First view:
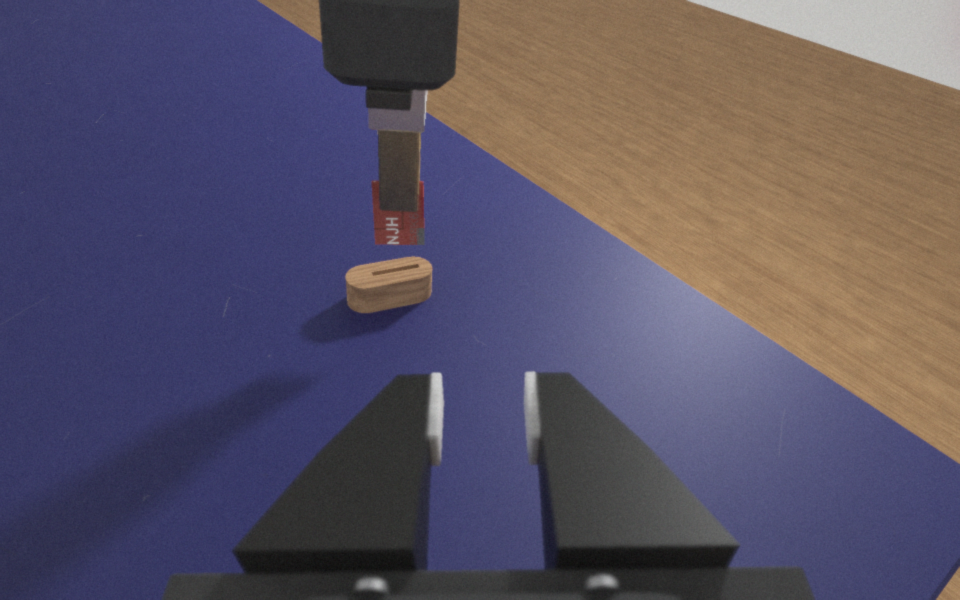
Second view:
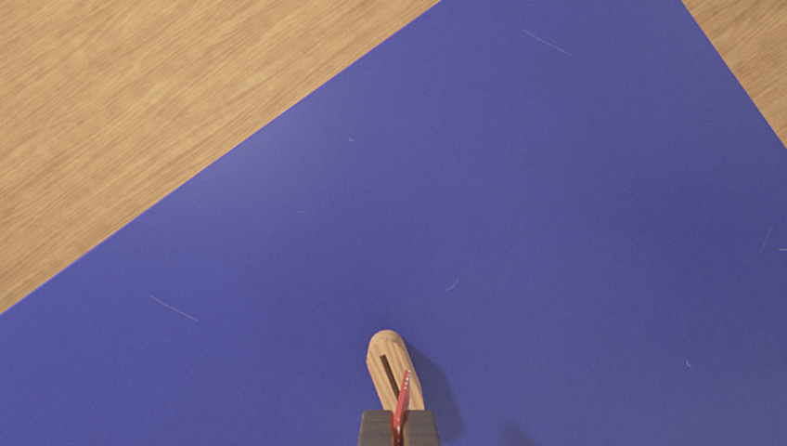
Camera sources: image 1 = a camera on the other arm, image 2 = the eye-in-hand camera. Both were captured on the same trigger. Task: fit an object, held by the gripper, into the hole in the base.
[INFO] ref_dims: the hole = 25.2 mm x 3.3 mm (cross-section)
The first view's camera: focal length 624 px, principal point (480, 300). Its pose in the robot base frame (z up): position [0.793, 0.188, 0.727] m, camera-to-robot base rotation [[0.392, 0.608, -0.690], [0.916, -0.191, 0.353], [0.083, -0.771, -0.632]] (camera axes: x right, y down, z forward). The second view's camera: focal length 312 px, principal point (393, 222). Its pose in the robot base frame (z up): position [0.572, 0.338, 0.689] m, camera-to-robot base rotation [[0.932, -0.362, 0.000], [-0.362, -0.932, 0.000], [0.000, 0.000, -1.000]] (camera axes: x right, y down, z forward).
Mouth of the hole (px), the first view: (395, 269)
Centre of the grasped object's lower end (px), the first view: (400, 244)
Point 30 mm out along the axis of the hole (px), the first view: (395, 220)
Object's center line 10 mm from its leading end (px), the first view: (399, 225)
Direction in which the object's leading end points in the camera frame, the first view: [-0.03, 0.86, 0.51]
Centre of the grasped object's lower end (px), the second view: (407, 396)
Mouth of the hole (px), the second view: (391, 378)
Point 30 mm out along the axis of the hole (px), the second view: (390, 414)
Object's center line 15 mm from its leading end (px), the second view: (403, 419)
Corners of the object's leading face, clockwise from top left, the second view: (405, 369), (409, 370), (409, 423), (405, 422)
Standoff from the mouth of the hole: 21 mm
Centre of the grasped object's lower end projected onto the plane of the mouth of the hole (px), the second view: (405, 373)
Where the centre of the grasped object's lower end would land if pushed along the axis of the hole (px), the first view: (399, 278)
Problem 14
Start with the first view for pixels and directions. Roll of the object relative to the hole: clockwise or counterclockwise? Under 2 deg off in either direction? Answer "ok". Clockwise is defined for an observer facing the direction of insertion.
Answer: Clockwise
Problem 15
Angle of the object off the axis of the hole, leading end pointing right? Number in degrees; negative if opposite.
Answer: +2
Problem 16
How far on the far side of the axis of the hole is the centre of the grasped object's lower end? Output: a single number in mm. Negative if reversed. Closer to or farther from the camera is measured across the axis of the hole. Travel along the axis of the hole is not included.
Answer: -7
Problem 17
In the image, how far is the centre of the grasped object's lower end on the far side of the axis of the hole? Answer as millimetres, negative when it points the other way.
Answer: -7
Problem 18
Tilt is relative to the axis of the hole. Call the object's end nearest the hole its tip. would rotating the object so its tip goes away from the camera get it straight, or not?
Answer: yes
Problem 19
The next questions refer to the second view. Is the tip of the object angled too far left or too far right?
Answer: Too far right
